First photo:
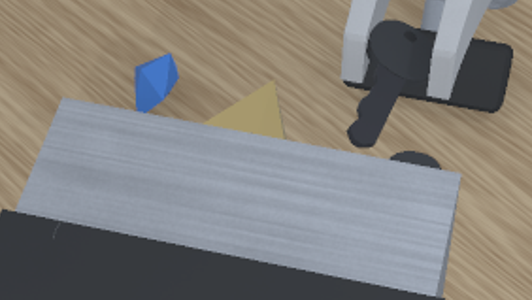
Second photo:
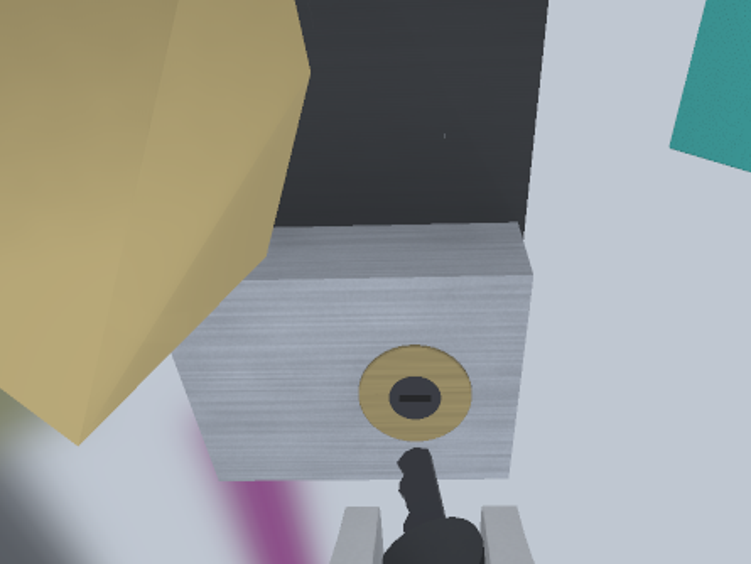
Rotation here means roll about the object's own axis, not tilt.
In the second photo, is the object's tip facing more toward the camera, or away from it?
Away
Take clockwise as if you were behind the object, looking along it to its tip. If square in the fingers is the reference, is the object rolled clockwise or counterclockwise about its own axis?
Counterclockwise
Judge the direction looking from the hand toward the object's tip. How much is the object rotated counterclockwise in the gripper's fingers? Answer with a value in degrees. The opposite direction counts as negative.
+23
